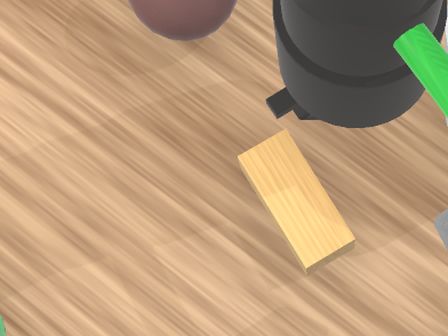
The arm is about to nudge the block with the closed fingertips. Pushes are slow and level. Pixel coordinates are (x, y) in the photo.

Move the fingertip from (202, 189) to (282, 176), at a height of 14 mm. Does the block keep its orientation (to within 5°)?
No.
